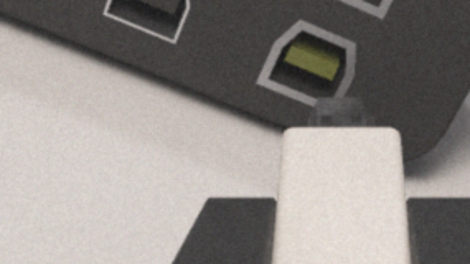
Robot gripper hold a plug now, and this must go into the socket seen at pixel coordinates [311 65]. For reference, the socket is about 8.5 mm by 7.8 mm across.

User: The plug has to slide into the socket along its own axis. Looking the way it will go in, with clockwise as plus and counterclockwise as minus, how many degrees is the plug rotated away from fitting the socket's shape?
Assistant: -24°

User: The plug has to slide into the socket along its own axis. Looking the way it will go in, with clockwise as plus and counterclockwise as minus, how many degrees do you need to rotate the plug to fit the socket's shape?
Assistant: +24°

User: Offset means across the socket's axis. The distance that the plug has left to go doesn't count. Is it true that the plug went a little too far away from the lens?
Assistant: Yes

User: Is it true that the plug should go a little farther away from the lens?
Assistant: No

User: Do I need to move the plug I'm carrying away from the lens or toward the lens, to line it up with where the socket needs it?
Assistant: I need to move it toward the lens.

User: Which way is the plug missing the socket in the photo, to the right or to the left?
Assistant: It's missing it to the right.

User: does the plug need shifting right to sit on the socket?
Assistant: no
